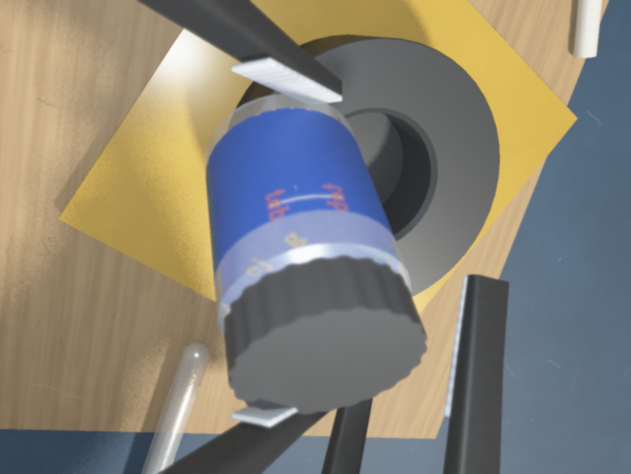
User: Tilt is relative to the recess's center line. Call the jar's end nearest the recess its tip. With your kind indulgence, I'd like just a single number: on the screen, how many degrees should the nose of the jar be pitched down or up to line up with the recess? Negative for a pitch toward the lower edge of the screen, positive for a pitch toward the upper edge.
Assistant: -25°
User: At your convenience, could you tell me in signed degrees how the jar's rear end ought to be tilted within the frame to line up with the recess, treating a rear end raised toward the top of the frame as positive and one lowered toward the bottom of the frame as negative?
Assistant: +25°
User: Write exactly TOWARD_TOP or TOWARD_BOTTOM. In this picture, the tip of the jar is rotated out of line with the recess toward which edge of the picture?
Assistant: TOWARD_TOP
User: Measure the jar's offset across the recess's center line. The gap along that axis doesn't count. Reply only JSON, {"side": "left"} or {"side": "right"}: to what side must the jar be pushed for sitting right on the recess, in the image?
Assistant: {"side": "right"}
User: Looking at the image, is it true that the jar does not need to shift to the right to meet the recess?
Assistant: No
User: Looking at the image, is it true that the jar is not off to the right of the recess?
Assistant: Yes
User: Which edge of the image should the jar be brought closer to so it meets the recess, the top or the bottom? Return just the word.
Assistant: bottom
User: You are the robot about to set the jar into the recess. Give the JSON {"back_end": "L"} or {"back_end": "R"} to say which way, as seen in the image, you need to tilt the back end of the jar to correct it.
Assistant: {"back_end": "R"}
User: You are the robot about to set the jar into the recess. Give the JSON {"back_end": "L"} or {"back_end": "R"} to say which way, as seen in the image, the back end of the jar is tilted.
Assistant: {"back_end": "L"}
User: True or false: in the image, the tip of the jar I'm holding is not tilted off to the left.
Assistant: True
